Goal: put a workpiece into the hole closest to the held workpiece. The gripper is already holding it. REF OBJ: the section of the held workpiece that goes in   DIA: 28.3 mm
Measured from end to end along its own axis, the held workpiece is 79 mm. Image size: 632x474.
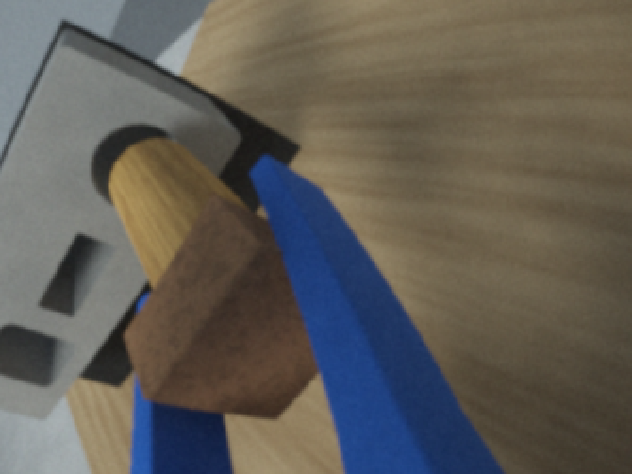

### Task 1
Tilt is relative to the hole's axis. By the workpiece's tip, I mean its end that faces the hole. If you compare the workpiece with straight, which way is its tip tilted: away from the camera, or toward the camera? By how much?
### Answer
Away from the camera, 2 degrees
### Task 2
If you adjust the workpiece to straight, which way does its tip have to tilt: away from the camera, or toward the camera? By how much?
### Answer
Toward the camera, 2 degrees
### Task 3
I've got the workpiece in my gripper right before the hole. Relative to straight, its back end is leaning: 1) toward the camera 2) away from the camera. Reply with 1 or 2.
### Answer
1
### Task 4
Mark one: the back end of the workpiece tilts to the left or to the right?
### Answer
right
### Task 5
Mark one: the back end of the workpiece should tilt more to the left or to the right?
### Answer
left
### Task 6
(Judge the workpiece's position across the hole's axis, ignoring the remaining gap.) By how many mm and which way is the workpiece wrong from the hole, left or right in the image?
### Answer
3.0 mm right
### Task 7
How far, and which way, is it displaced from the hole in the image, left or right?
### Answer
3.0 mm right
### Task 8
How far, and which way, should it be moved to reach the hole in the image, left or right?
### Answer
3.0 mm left
